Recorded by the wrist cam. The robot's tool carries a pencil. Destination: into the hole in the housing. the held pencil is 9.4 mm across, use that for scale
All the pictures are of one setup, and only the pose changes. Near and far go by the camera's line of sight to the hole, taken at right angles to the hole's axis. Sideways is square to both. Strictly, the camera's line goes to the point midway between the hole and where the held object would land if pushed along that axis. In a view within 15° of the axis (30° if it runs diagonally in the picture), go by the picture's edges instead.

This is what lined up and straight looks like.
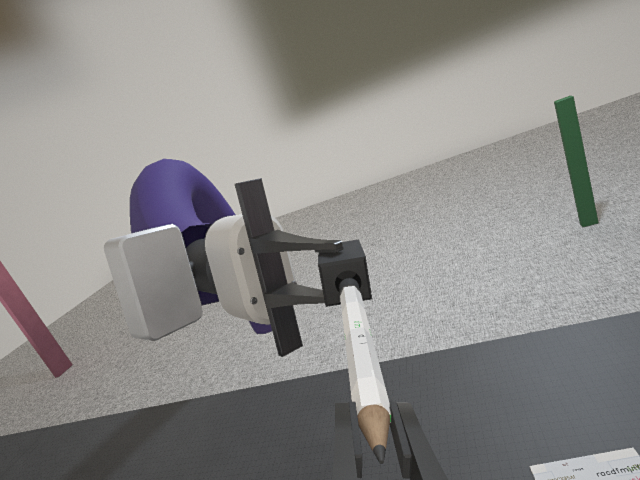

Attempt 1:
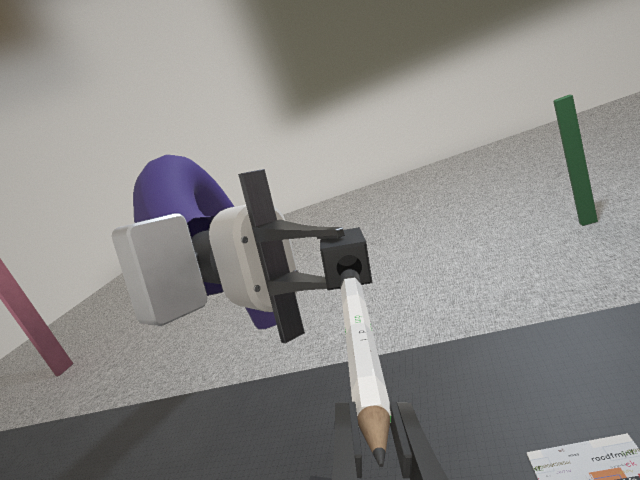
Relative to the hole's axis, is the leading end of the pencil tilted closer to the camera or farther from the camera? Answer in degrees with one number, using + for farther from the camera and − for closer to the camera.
-2.6
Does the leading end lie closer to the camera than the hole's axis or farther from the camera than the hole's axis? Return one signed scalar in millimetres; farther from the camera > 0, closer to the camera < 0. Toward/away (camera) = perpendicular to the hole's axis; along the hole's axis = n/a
1.0
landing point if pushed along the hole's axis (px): (347, 269)
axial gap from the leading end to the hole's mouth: 14.1 mm

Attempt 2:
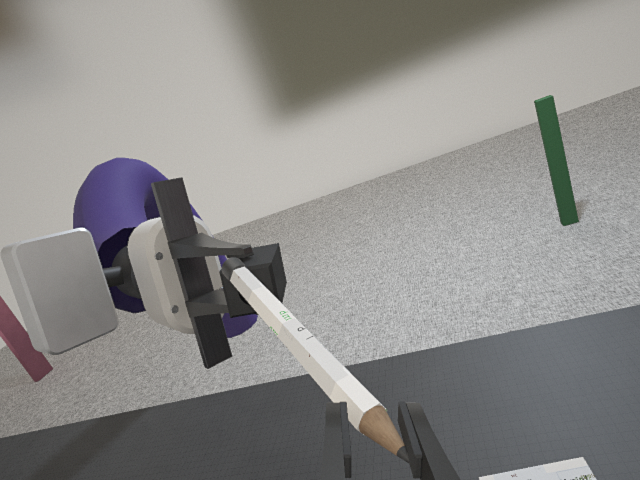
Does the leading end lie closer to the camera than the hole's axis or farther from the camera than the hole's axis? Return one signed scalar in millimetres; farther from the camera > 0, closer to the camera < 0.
-6.9
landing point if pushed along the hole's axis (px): (232, 264)
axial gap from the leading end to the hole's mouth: 3.3 mm

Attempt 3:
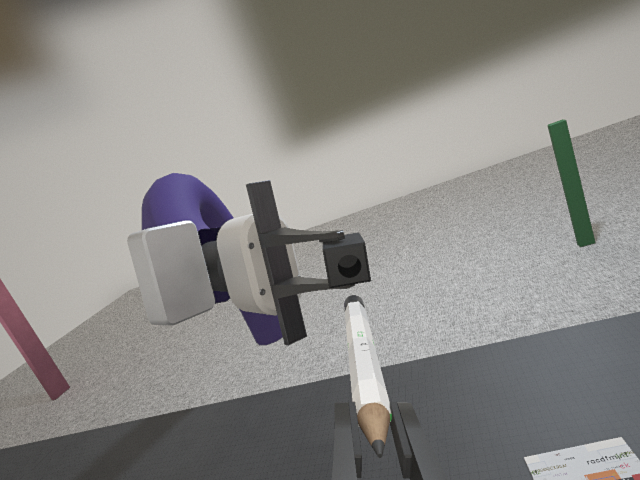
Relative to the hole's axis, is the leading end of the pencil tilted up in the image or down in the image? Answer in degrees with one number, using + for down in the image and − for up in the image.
1.7
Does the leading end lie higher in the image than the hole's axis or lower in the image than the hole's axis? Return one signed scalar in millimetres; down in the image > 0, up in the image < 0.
11.8
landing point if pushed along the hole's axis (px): (349, 287)
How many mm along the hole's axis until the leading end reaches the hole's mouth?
Can't tell exactly when looking along the axis: probably 11 to 34 mm. A side view would help.

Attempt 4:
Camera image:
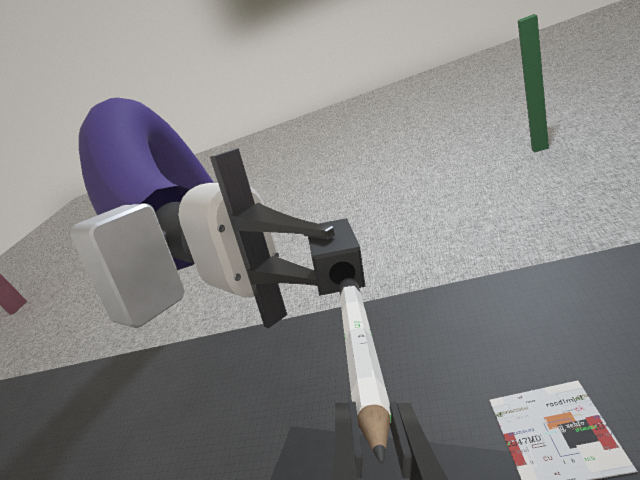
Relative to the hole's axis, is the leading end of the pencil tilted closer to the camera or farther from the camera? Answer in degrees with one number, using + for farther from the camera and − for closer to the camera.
12.3
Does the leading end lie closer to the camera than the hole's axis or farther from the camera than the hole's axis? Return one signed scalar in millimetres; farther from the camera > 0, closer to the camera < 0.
5.0
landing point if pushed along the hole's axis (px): (347, 281)
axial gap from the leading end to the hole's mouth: 5.6 mm

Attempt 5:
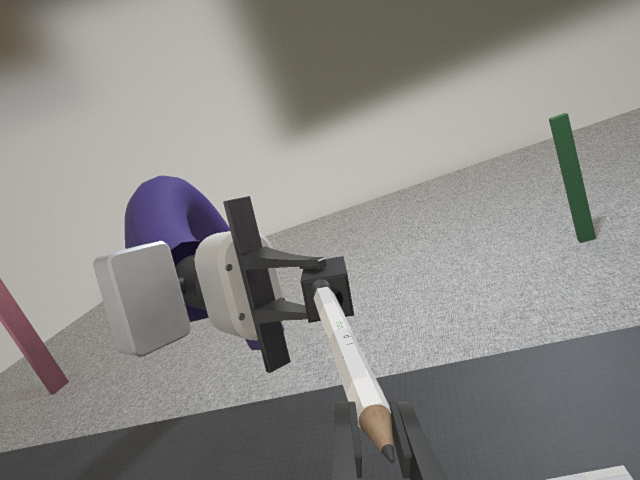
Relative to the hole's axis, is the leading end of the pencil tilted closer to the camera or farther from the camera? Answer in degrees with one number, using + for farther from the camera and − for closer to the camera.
-2.1
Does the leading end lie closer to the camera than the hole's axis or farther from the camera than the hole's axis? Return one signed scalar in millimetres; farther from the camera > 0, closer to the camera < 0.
-8.6
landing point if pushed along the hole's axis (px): (320, 283)
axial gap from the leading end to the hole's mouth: 8.5 mm
